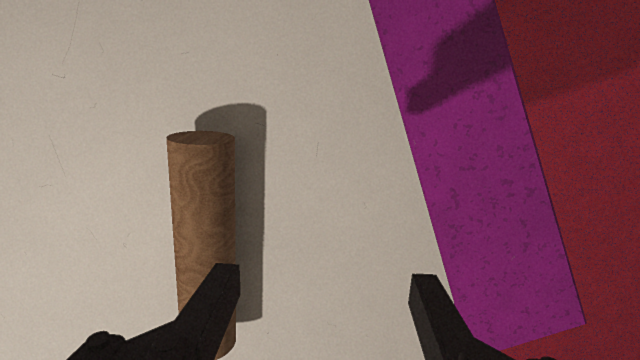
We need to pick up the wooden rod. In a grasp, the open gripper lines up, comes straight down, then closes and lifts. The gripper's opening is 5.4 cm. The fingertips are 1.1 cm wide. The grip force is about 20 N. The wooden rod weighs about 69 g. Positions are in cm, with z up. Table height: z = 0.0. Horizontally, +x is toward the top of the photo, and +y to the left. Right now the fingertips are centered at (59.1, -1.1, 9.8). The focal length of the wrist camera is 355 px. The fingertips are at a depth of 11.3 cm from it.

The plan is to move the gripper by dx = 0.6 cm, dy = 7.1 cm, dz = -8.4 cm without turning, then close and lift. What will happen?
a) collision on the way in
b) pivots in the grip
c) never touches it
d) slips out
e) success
e

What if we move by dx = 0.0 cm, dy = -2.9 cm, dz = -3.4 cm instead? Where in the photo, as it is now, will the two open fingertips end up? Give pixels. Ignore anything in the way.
(332, 232) and (466, 239)

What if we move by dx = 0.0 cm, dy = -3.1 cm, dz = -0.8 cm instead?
(338, 268) and (500, 276)

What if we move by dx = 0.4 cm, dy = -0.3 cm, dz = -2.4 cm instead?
(264, 235) and (407, 242)

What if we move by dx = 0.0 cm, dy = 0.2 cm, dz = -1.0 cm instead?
(241, 262) and (397, 270)

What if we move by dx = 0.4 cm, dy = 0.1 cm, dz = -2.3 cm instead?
(253, 234) and (396, 241)

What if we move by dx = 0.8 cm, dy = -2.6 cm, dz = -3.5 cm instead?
(323, 213) and (458, 219)
